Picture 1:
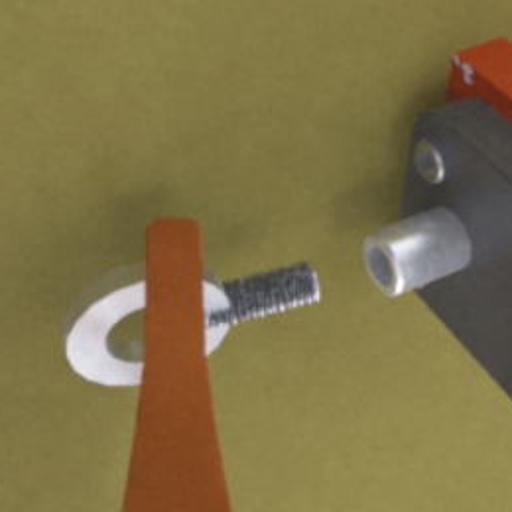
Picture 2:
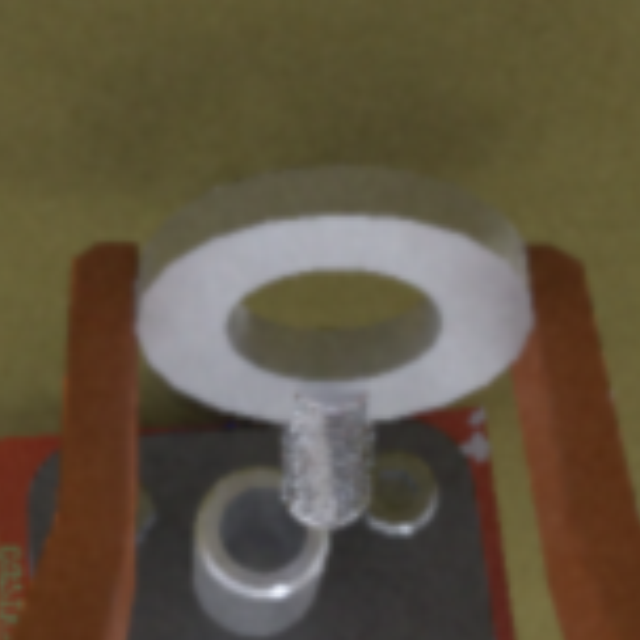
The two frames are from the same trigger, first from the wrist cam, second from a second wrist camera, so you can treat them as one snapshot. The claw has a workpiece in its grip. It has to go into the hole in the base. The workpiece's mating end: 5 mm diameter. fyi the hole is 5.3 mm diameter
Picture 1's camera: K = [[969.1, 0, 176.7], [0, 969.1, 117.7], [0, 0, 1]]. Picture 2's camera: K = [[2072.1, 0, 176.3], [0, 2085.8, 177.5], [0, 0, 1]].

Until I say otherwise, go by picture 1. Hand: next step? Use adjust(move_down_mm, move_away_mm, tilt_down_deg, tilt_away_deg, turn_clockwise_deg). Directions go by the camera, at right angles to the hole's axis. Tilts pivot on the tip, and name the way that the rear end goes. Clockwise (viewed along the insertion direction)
adjust(1.2, 2.8, 7, -8, 0)
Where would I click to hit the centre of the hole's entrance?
(379, 265)
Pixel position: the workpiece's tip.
(312, 281)
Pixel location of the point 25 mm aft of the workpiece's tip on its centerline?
(98, 335)
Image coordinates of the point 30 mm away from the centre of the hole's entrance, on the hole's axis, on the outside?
(150, 356)
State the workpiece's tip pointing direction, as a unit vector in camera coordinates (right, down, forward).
[0.96, -0.21, 0.16]
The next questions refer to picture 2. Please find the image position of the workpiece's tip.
(326, 489)
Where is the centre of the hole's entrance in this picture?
(263, 529)
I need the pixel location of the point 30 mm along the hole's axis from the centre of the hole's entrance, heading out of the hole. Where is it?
(294, 351)
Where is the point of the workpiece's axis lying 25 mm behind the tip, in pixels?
(335, 234)
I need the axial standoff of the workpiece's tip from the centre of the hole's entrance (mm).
10.0 mm
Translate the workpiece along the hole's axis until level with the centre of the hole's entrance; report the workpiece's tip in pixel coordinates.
(313, 538)
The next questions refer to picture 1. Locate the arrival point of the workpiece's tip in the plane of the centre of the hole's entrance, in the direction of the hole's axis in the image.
(385, 252)
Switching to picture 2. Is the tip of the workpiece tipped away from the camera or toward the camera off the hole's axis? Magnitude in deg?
Toward, 9°
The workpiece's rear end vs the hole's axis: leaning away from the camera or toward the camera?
Away
